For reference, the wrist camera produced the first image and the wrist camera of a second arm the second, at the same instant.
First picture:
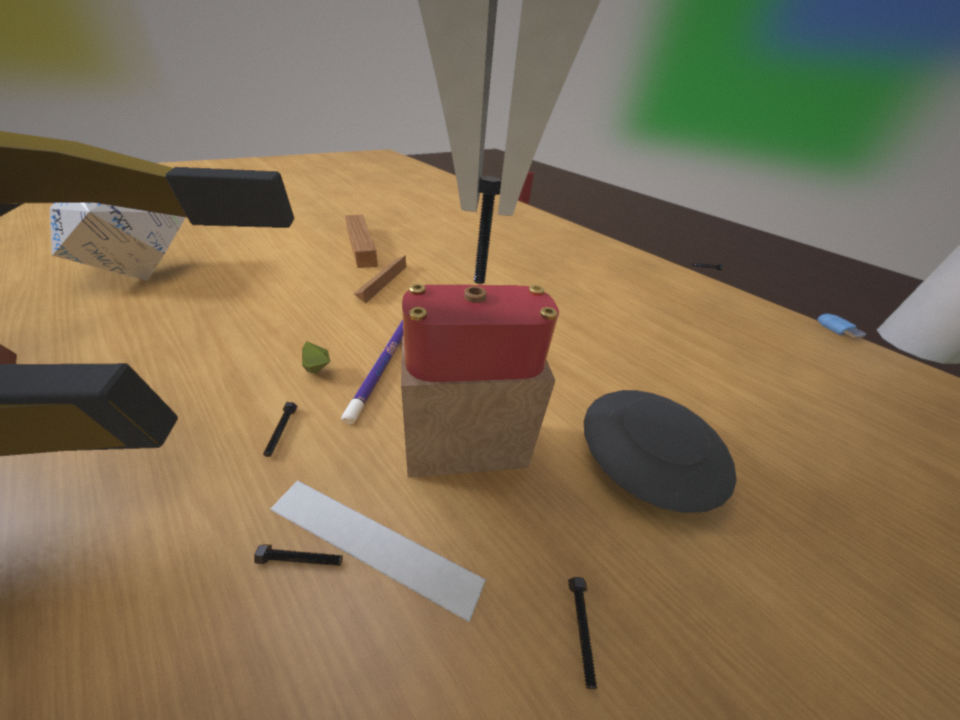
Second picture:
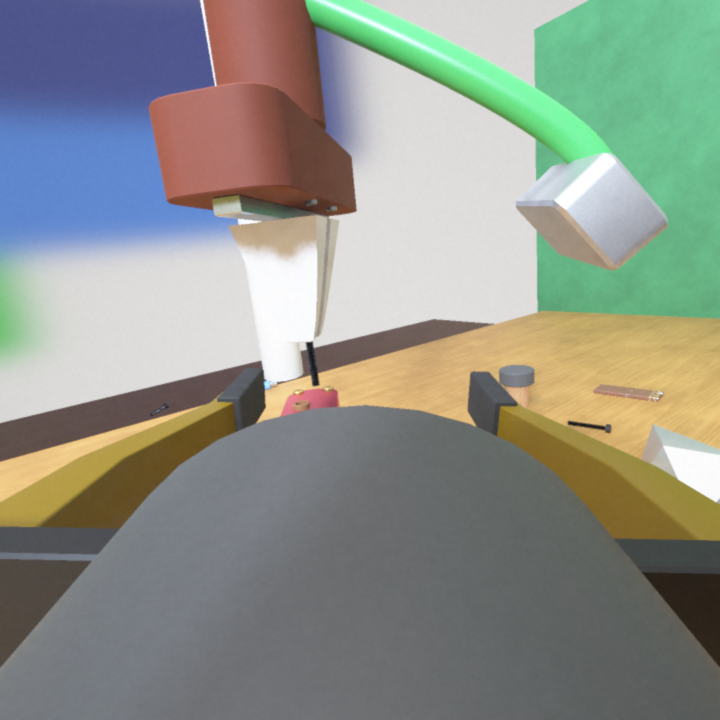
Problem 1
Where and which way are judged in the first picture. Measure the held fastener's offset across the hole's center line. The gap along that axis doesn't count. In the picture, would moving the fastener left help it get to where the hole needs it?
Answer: Yes
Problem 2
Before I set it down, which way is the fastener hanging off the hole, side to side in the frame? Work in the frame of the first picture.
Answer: Right
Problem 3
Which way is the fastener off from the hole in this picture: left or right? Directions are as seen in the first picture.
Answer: right
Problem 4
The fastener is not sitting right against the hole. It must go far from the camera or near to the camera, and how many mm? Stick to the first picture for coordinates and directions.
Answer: Far from the camera, by 8.7 mm.
